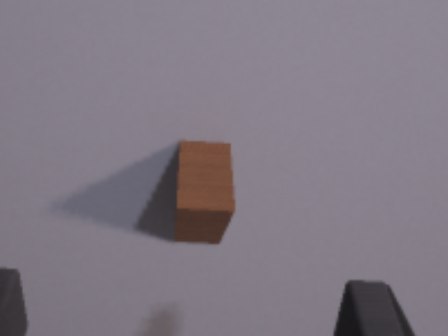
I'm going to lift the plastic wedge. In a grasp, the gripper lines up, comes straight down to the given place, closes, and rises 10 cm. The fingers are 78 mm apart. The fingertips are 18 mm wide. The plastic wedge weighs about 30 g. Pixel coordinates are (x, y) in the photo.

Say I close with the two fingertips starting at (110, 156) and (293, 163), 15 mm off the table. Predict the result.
It's held firmly, and lifts cleanly.
